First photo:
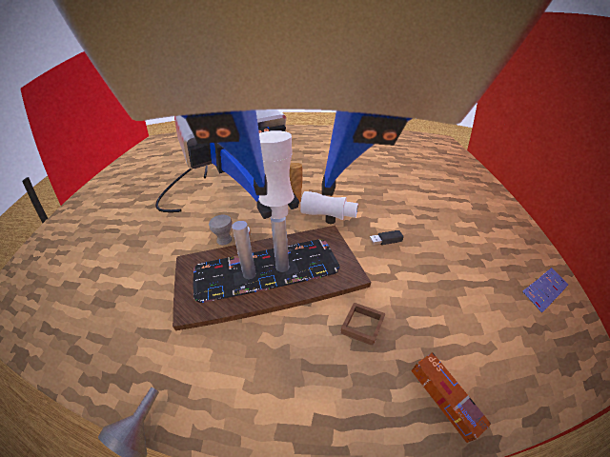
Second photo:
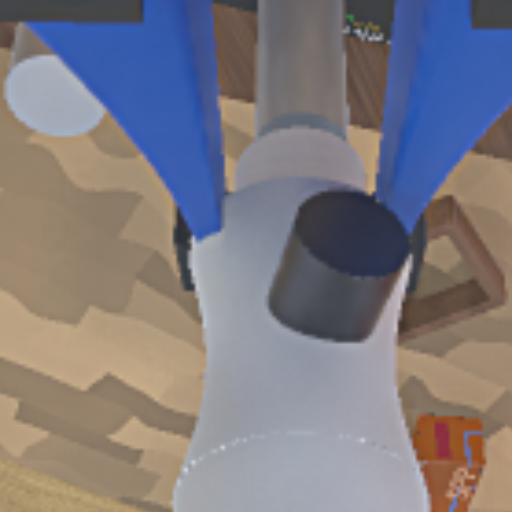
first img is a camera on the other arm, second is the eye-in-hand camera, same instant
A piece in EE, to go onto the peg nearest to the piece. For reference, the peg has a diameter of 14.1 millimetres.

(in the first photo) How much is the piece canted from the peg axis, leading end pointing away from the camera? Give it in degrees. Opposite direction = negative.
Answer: 0.0

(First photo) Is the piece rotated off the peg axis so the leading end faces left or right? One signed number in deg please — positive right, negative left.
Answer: 0.0

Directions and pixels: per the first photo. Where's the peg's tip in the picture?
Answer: (278, 217)

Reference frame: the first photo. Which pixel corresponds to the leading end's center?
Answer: (277, 213)

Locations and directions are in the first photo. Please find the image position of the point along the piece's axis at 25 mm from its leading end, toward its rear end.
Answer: (275, 189)

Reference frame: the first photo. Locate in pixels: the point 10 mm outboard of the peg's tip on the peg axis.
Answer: (277, 208)

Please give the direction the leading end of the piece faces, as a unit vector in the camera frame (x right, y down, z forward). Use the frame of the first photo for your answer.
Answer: [0.02, 0.78, 0.63]

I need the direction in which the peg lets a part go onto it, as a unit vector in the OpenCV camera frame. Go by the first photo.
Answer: [0.02, 0.78, 0.63]

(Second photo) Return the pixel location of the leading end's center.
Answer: (300, 178)

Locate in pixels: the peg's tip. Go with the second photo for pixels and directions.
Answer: (301, 150)

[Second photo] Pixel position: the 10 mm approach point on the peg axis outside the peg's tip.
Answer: (301, 197)

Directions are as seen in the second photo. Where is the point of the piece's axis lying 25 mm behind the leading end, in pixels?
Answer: (300, 305)

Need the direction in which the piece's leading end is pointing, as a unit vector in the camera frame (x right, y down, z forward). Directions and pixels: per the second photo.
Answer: [-0.02, -0.82, 0.57]

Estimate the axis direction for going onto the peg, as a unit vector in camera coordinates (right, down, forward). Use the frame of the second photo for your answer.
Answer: [-0.02, -0.82, 0.57]

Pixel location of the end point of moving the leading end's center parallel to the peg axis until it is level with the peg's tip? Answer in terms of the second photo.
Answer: (300, 152)

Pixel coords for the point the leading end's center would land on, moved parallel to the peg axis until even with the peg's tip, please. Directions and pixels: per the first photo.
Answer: (278, 218)
